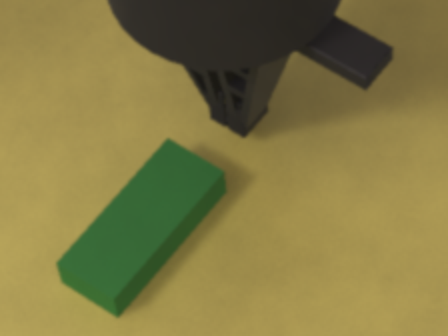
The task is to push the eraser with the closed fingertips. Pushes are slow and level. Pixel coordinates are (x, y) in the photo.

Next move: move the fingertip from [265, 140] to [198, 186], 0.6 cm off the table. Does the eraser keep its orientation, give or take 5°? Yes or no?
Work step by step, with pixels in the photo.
In the photo, it goes mostly left.
The center of mass is at [143, 226].
The push's line passes through the center of mass.
Pushing left, through the center of mass, slides it with almost no turn.
Answer: Yes
